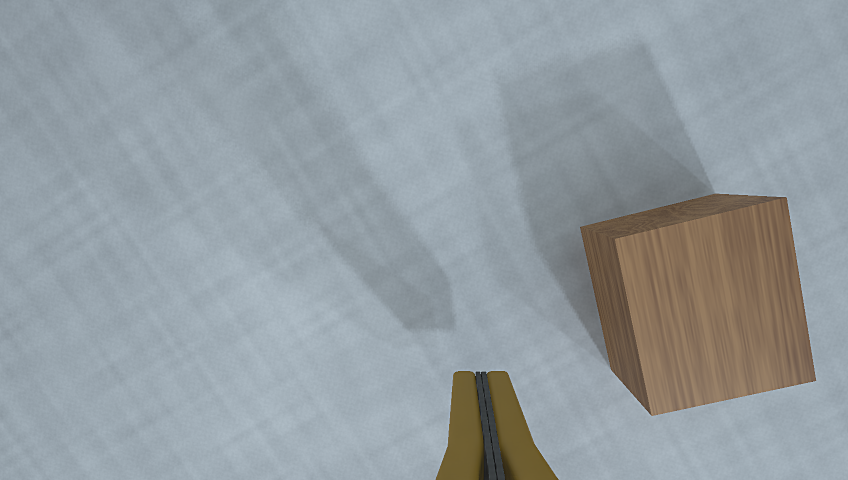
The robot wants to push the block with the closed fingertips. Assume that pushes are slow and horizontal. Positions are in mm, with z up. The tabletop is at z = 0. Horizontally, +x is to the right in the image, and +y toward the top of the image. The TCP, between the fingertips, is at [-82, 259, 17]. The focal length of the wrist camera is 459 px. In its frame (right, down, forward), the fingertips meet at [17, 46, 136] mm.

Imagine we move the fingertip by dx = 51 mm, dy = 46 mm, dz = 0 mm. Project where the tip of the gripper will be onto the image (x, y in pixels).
[668, 242]

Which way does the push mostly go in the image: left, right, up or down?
right

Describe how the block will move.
It slides, and turns clockwise by about 30° (seen from above).

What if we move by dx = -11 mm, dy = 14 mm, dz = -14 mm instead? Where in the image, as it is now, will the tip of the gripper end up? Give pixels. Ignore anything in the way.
[444, 332]
